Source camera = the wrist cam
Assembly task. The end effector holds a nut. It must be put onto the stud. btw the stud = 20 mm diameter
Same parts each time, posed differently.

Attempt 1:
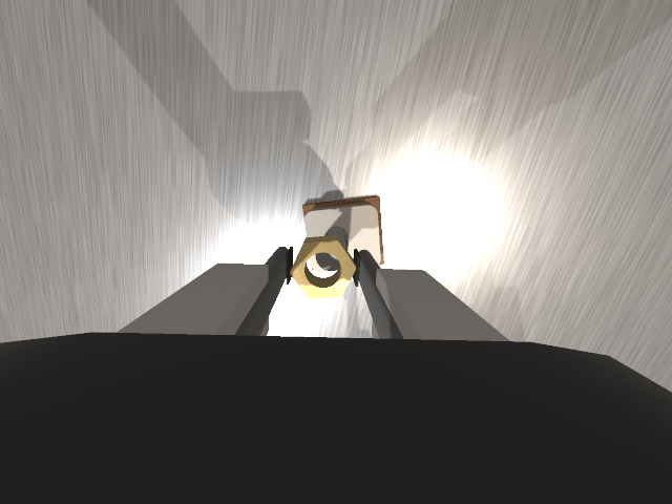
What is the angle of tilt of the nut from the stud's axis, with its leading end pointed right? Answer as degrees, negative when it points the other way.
-5.2
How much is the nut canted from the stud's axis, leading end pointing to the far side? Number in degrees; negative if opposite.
4.5
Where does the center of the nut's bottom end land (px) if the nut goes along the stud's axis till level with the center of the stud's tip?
(323, 260)

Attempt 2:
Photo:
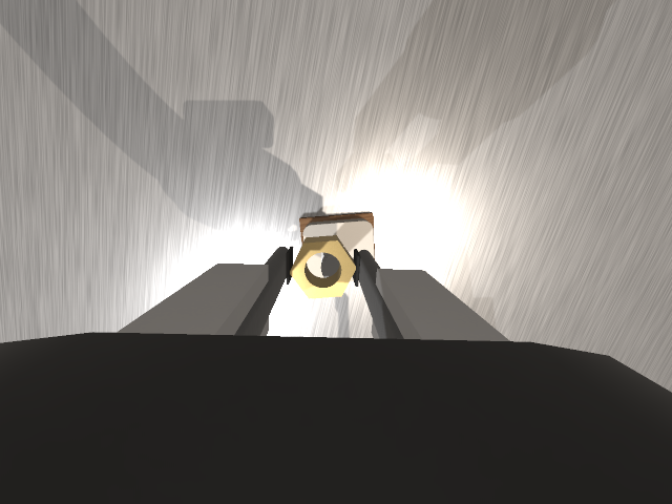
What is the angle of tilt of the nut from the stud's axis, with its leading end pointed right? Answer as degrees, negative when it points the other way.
0.0
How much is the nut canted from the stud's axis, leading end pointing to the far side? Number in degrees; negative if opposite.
0.0
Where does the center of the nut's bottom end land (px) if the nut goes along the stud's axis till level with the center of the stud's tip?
(323, 258)

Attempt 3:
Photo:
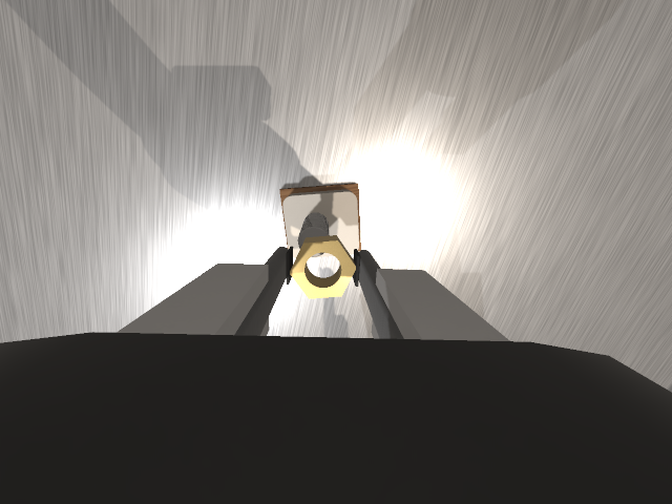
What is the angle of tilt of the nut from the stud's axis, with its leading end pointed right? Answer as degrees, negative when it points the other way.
0.9
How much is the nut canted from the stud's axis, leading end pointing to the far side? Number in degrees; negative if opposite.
4.9
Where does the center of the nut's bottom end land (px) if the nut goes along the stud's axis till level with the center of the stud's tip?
(323, 259)

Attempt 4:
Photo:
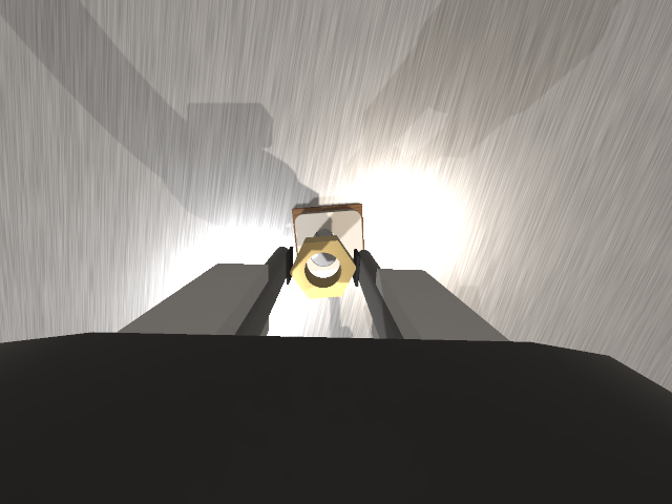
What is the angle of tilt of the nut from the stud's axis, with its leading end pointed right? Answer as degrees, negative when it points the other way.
0.0
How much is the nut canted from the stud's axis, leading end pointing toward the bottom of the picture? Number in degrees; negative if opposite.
0.0
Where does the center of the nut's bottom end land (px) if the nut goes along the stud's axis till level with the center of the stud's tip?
(323, 253)

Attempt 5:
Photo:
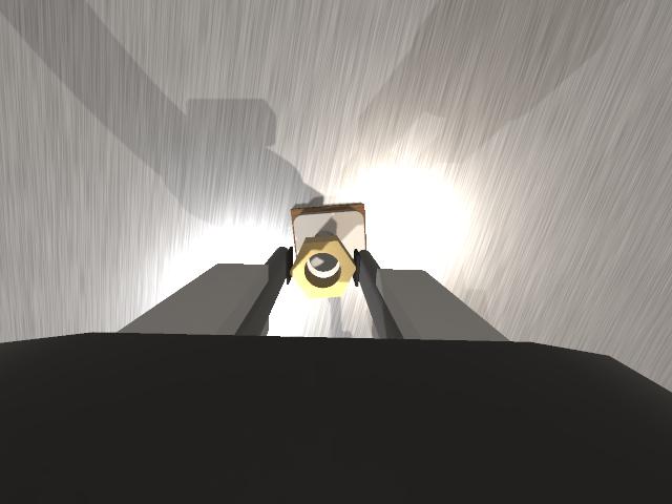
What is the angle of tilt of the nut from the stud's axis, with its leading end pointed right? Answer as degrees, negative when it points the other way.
0.7
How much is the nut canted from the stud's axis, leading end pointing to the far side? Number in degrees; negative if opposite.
0.0
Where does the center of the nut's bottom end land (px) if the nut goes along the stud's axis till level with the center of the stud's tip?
(323, 257)

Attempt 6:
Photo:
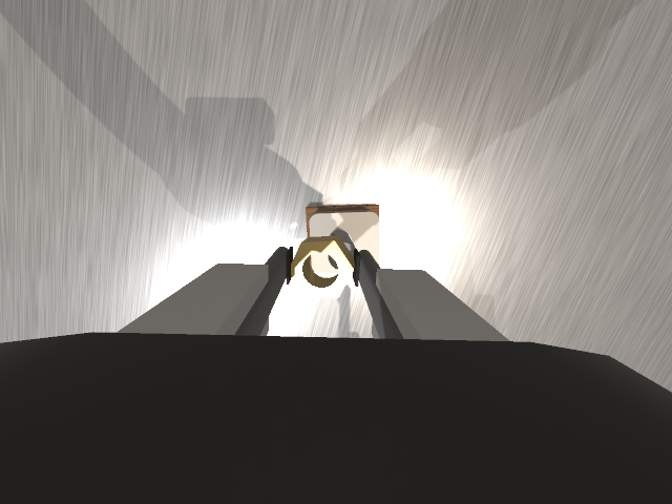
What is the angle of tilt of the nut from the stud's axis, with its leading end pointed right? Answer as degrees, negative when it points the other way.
10.6
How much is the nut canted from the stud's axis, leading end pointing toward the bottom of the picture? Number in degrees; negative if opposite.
0.2
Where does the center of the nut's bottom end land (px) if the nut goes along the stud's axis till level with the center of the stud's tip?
(325, 257)

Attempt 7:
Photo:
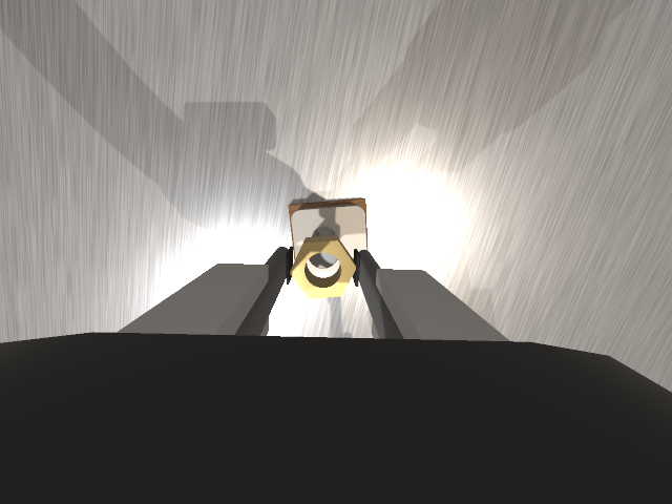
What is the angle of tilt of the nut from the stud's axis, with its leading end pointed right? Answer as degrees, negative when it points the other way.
0.0
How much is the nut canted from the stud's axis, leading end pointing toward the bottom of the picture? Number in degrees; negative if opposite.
0.0
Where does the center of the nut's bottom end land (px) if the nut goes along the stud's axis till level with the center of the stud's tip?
(323, 262)

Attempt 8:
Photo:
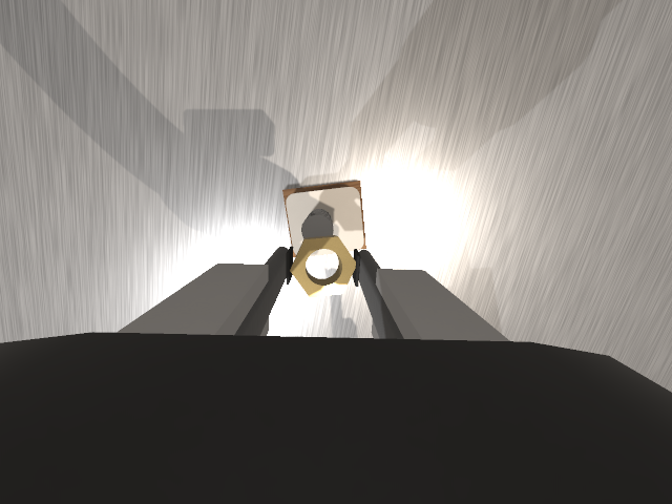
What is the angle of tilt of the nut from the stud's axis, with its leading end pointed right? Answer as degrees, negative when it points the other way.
-4.4
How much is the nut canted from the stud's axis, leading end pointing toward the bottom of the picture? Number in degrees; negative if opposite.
7.2
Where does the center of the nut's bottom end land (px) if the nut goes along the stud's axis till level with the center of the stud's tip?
(322, 261)
